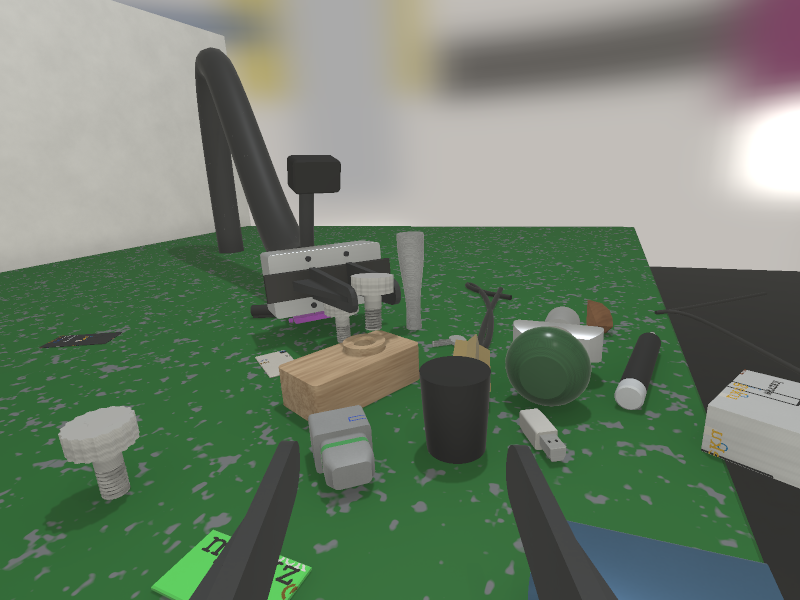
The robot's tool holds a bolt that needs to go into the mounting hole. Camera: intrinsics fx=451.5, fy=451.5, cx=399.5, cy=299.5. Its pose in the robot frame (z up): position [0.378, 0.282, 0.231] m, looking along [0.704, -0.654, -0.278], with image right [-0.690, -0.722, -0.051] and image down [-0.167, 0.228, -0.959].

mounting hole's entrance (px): (364, 341)
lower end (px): (373, 328)
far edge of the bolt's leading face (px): (373, 326)
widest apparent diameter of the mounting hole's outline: 20 px
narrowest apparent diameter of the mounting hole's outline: 7 px
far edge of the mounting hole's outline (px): (363, 337)
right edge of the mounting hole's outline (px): (374, 340)
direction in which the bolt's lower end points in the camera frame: [0.01, 0.98, 0.18]
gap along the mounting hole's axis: 2.8 mm
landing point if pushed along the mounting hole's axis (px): (373, 332)
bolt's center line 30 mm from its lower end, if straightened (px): (370, 286)
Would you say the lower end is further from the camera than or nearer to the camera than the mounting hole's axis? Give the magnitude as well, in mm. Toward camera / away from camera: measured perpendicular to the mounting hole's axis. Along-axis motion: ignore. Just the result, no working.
further, 15.2 mm
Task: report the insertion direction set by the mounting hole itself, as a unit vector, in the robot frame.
[0.00, 0.00, -1.00]
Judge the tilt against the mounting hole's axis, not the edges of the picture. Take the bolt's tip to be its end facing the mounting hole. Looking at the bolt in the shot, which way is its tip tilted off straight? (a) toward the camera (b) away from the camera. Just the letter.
a
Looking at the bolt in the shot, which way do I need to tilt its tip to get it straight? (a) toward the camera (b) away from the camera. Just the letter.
b
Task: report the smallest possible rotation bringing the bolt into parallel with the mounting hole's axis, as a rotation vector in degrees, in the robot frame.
[-5, -3, 0]
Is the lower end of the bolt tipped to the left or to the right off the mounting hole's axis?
left
